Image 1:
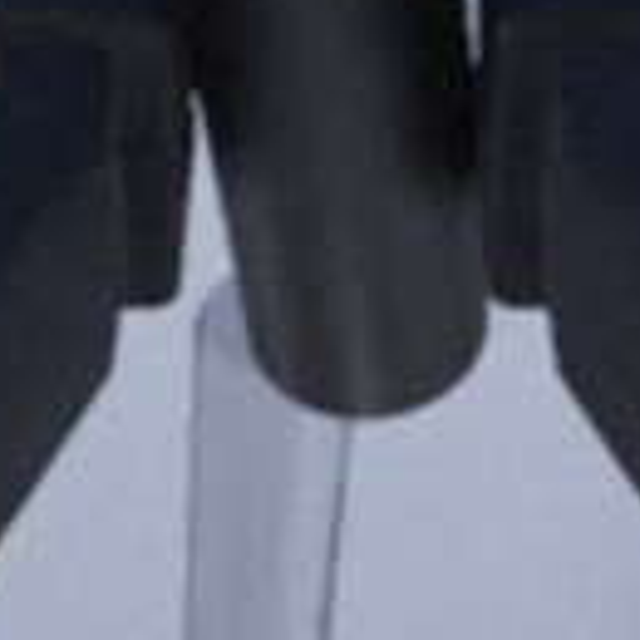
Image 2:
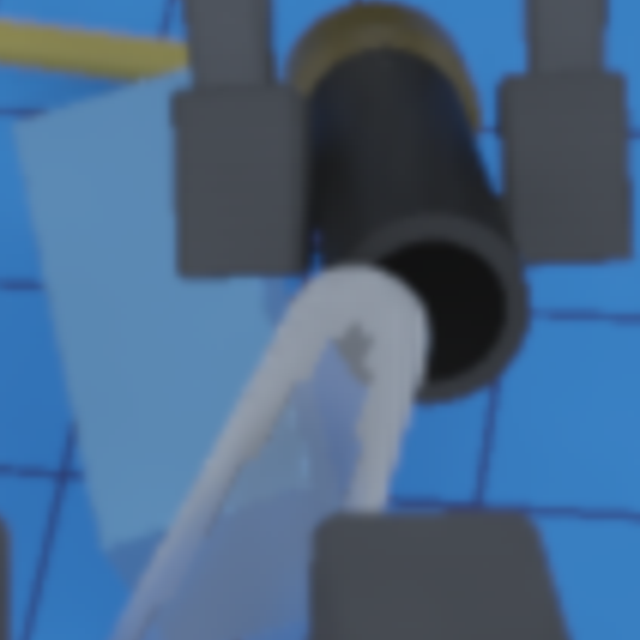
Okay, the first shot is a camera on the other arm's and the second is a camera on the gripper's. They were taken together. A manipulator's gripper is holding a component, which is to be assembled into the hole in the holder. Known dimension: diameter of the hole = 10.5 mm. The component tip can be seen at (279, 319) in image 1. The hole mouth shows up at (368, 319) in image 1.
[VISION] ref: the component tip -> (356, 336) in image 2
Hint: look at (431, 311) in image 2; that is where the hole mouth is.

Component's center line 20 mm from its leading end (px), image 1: (264, 519)
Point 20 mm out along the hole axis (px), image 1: (392, 487)
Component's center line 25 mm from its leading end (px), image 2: (315, 437)
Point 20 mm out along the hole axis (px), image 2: (460, 426)
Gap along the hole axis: 1 mm
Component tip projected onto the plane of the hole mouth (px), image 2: (355, 330)
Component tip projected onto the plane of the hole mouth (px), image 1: (277, 309)

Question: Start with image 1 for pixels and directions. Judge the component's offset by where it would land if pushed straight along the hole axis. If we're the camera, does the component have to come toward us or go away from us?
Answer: toward us

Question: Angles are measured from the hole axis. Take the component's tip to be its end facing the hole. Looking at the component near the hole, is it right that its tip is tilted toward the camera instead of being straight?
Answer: No

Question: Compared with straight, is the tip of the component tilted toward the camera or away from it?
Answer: The tip is tilted 7° away from the camera.

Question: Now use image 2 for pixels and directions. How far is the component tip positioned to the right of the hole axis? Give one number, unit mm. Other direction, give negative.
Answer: -5
